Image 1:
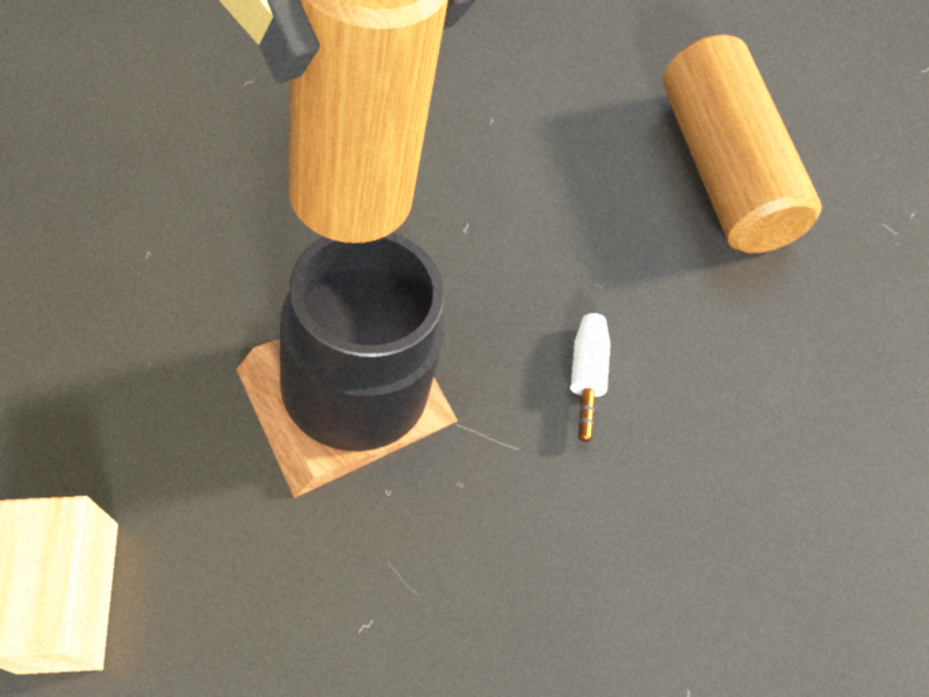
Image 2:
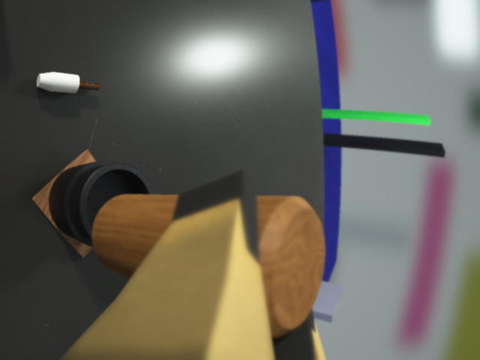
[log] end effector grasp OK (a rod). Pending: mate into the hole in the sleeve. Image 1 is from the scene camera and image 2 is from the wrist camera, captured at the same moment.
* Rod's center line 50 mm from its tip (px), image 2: [259, 262]
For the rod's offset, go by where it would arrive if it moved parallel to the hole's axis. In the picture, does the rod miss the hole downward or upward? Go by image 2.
It misses downward in the picture.
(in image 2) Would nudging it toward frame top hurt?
No
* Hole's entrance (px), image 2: [120, 206]
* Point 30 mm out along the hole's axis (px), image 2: [166, 211]
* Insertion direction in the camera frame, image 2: [-0.79, 0.03, 0.61]
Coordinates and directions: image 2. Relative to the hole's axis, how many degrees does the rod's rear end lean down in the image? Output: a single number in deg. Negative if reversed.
-0.1
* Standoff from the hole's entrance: 18 mm
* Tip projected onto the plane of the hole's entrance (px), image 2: [102, 227]
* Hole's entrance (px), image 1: [367, 288]
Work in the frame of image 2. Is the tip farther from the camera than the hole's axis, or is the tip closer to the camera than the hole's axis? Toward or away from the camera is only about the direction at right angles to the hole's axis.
Closer
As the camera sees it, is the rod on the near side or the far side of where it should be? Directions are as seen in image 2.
the near side
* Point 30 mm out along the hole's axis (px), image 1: [379, 202]
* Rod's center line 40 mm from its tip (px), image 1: [364, 54]
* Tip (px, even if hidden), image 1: [350, 199]
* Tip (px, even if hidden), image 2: [125, 234]
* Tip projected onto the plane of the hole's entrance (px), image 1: [345, 250]
